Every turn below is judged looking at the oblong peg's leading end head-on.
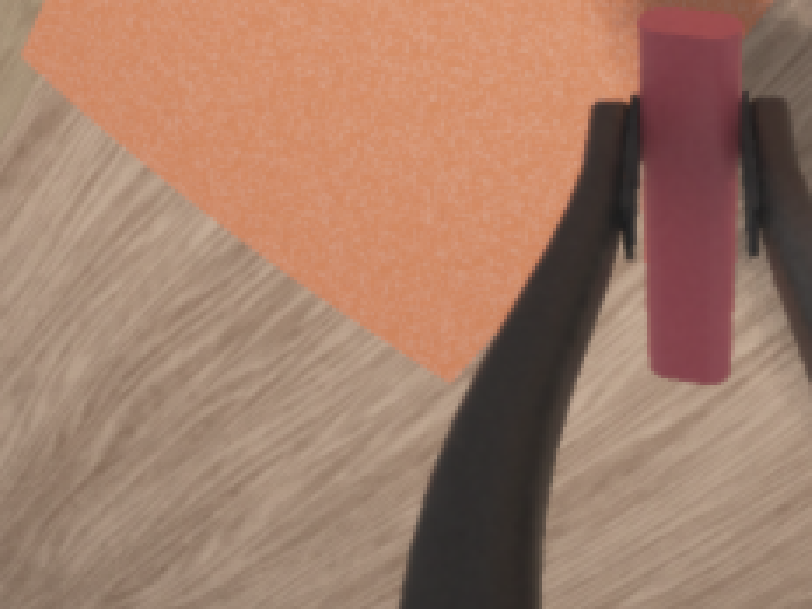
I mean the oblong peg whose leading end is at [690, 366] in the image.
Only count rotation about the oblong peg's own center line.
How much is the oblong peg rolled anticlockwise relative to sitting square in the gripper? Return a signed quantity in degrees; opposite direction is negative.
14
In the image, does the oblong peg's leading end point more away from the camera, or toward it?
away
